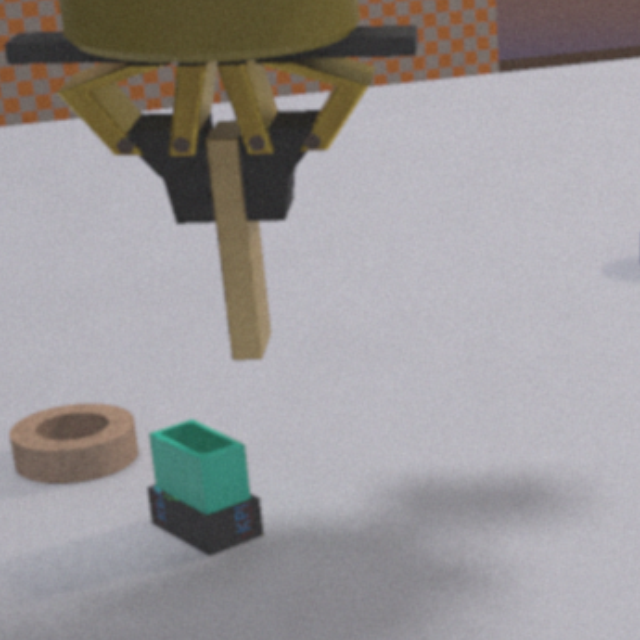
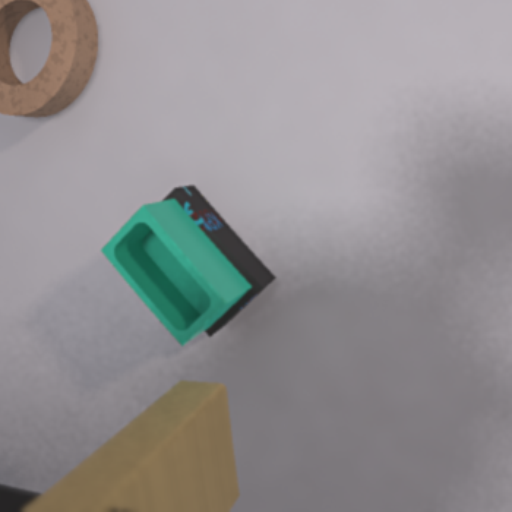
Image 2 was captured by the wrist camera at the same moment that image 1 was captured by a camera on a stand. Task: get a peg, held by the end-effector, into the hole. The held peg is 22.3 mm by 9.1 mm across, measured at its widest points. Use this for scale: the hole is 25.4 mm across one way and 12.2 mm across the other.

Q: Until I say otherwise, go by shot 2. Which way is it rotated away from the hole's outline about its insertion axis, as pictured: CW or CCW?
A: CW
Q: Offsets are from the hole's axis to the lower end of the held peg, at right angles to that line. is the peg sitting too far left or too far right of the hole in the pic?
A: too far right
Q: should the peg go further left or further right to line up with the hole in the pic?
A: further left
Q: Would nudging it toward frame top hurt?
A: No
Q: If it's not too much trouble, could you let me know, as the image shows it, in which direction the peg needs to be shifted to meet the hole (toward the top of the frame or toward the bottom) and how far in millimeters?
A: Toward the top of the frame, 21 mm
